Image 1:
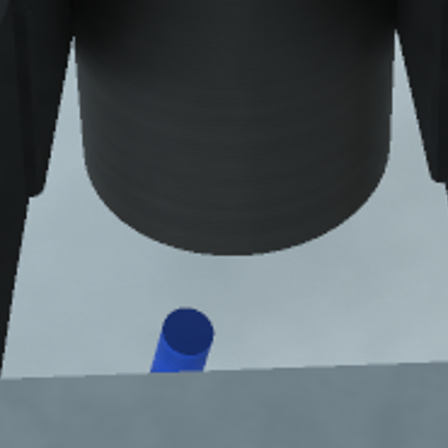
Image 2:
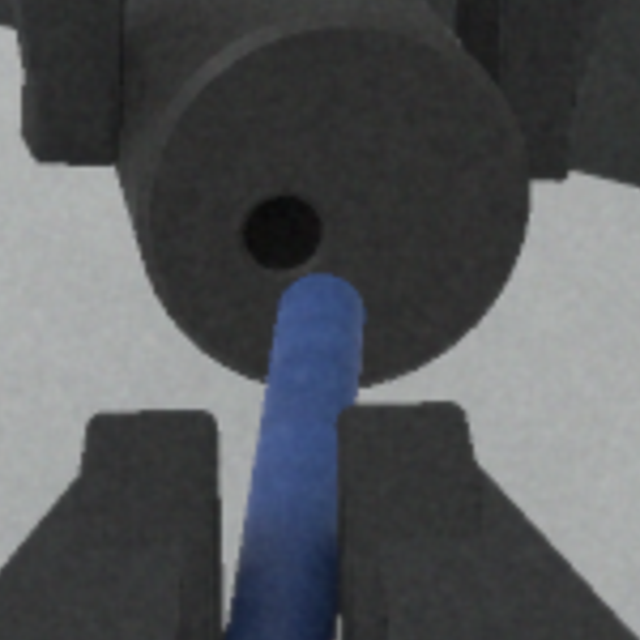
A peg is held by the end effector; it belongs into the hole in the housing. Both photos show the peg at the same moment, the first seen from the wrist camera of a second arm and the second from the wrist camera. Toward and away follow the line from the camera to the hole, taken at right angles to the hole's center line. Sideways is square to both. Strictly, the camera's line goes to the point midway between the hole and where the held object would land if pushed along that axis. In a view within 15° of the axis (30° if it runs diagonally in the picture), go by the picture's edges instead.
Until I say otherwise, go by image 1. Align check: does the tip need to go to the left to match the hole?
no

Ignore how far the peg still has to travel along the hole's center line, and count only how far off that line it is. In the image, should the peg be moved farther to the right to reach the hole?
Yes
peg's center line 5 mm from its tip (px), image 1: (180, 358)
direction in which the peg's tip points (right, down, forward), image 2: [0.02, -0.36, 0.93]
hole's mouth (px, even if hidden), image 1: (197, 127)
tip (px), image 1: (188, 331)

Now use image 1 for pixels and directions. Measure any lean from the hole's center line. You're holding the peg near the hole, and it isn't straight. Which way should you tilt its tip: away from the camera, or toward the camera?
away

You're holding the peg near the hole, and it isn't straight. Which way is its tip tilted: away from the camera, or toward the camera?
toward
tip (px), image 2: (321, 313)

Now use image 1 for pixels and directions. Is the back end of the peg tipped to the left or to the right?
left
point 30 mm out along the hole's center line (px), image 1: (205, 332)
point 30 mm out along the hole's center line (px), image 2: (354, 386)
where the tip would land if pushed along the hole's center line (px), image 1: (180, 151)

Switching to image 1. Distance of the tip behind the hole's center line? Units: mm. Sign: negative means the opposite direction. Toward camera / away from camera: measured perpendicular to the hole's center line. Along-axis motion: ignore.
-3.2

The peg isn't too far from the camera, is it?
No, it isn't.
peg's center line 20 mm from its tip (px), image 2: (302, 461)
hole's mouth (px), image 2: (284, 235)
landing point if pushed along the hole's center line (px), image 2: (265, 193)
